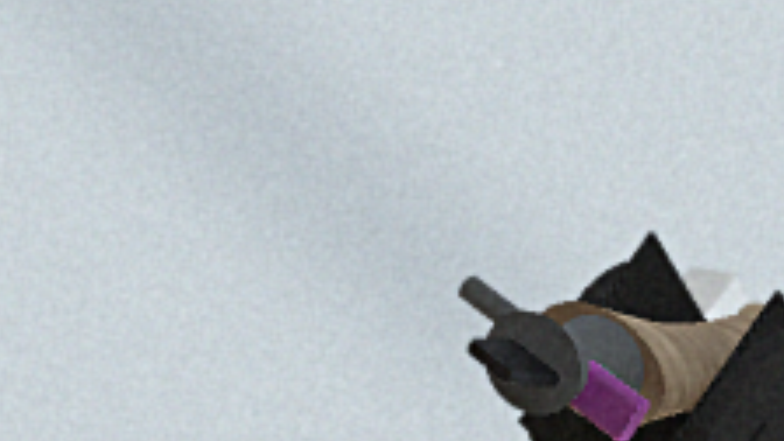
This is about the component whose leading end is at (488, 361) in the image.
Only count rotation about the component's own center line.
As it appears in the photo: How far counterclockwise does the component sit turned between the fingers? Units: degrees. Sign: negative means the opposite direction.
-9
